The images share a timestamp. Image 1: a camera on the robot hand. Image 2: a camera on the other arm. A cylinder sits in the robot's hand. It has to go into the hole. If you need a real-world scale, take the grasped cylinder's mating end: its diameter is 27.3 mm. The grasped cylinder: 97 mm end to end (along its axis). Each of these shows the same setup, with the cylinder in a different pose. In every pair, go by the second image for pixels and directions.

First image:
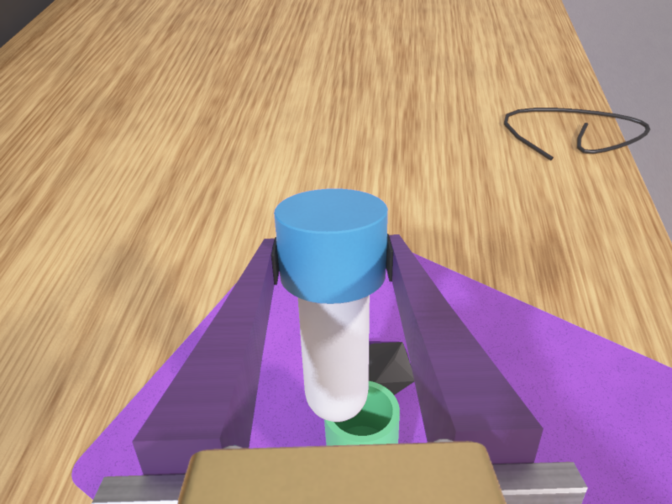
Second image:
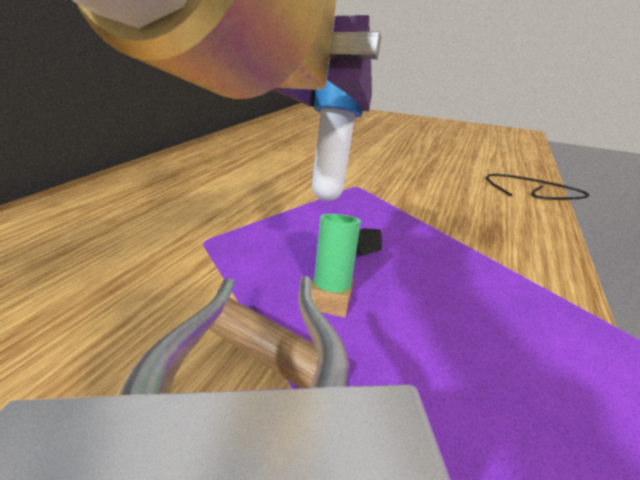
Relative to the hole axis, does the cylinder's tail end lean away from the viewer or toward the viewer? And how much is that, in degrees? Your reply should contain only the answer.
3° away

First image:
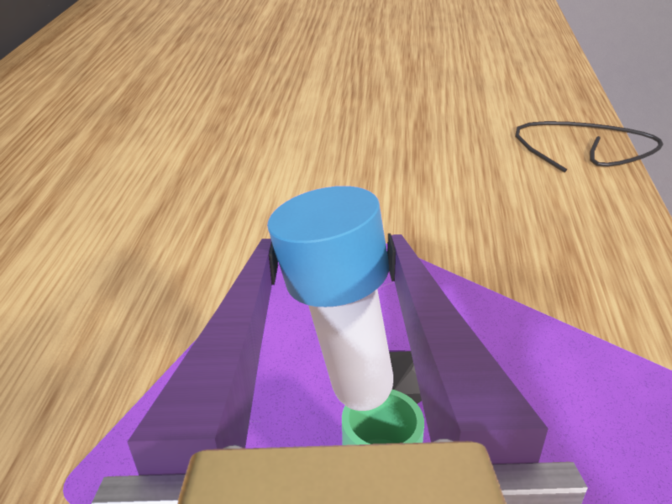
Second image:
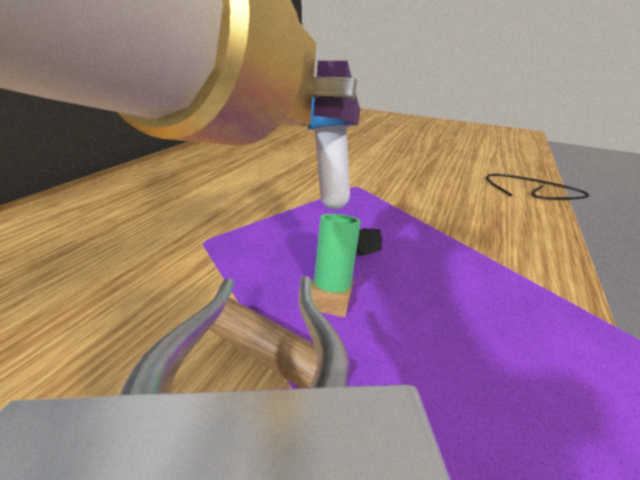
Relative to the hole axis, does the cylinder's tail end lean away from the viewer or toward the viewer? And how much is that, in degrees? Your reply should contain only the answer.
1° toward

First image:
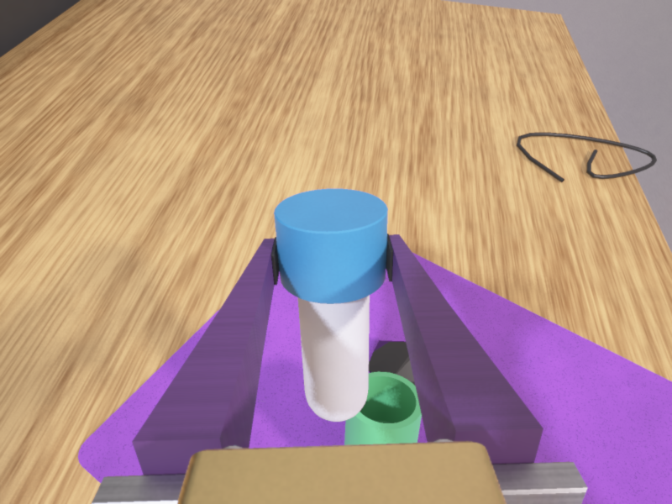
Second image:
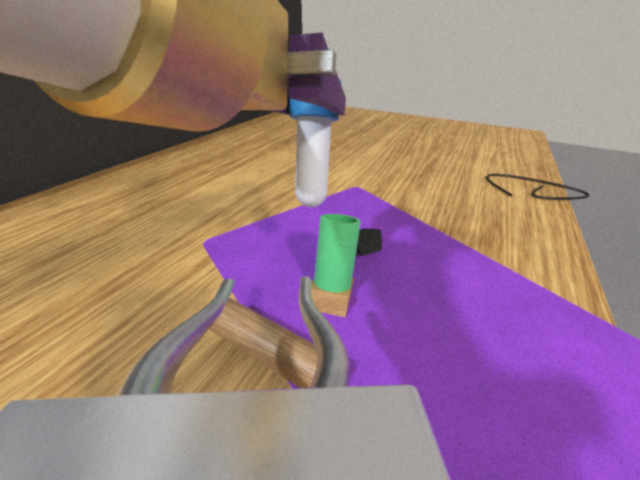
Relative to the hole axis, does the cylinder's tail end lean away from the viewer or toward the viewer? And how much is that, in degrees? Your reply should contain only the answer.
1° away

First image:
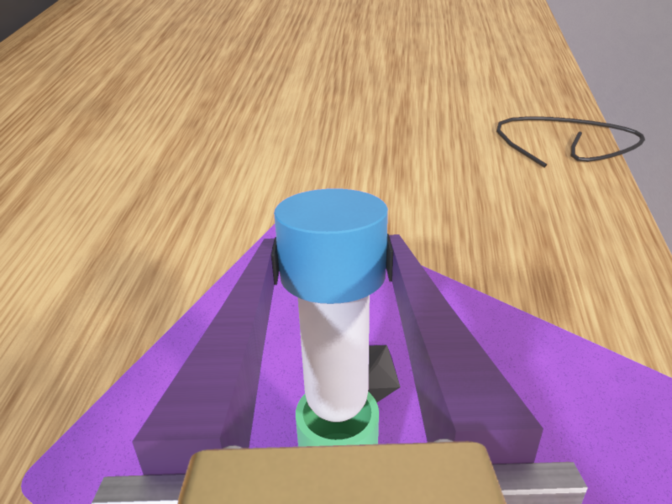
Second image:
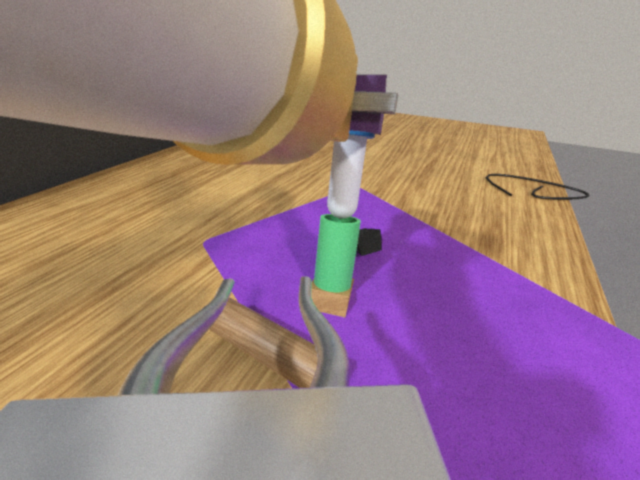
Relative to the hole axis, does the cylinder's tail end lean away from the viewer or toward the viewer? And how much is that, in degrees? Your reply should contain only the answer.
0°

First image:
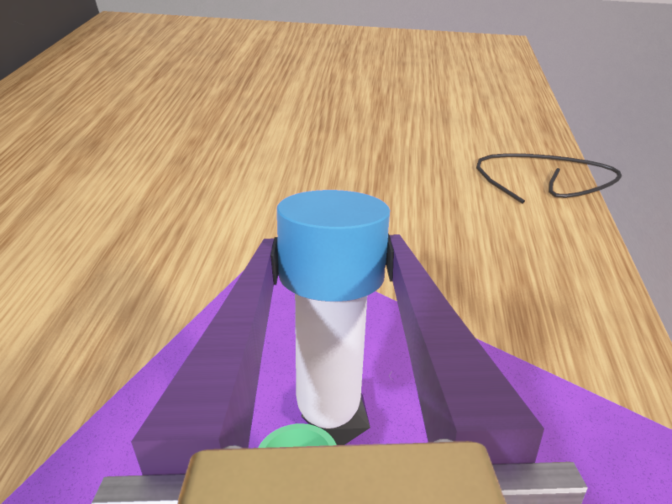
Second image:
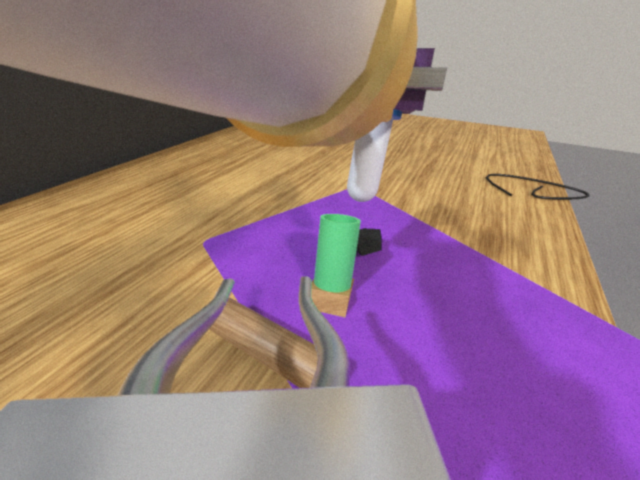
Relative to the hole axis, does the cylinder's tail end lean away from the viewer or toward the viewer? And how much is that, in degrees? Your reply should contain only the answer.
1° toward
